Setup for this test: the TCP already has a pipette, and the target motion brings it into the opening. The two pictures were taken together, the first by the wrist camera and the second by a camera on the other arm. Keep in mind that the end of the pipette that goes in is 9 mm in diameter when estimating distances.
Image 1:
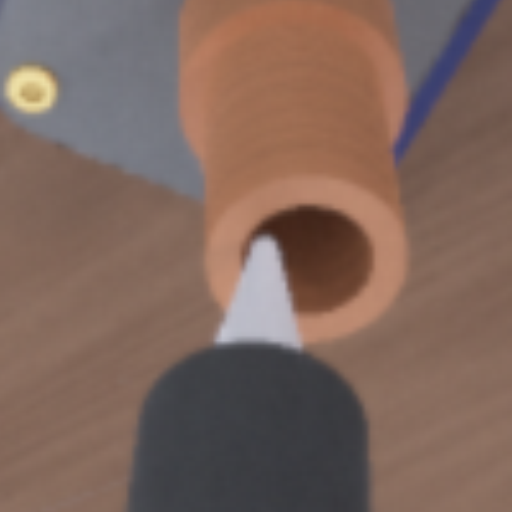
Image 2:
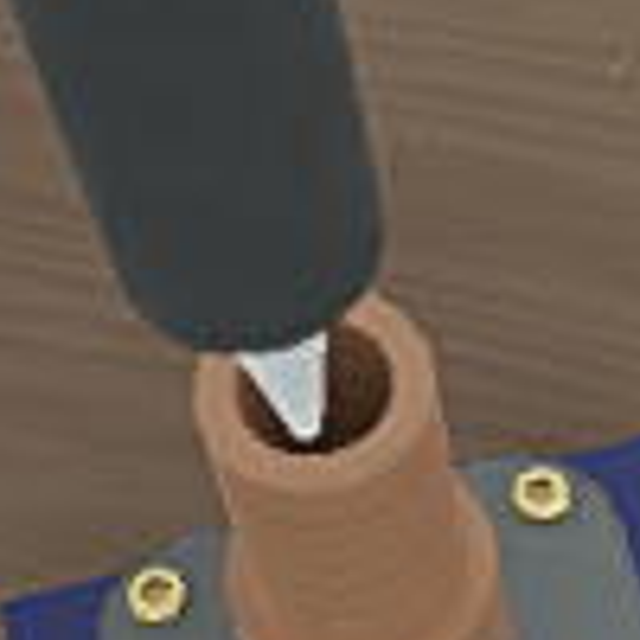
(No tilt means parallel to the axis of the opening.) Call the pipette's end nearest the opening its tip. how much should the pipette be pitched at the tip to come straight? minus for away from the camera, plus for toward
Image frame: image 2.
+5°
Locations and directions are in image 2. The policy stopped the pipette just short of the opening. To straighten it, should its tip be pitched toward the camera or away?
Its tip should be pitched toward the camera.
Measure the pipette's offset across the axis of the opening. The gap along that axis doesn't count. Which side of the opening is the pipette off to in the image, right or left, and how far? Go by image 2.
Left, 1 mm
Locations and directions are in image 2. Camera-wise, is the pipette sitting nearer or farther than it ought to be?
nearer
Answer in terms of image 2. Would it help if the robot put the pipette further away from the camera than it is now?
Yes
